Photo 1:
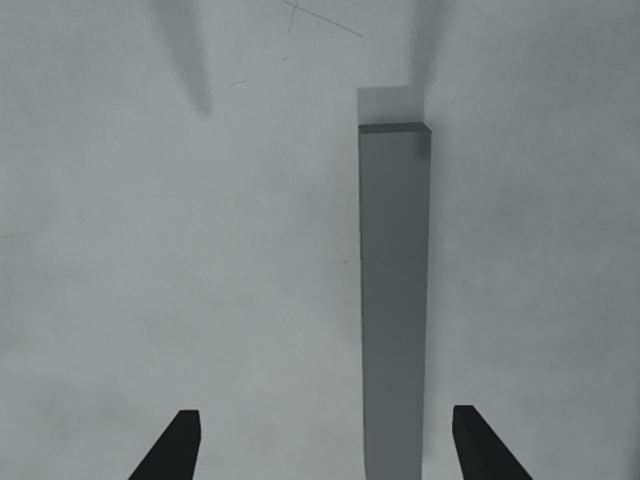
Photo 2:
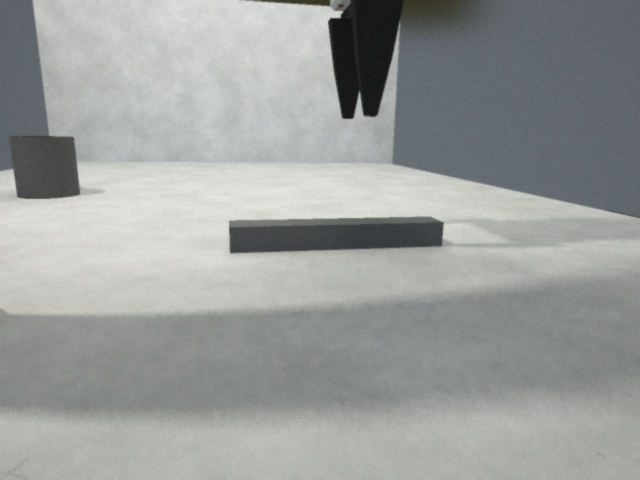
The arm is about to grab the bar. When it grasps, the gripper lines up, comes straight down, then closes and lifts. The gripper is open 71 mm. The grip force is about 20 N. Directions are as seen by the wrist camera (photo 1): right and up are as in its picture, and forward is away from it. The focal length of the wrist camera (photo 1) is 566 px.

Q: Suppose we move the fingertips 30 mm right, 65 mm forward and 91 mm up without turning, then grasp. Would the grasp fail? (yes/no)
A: no

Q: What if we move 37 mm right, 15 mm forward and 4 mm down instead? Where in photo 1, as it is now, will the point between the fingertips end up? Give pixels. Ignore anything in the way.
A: [446, 415]

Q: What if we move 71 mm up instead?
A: [326, 168]
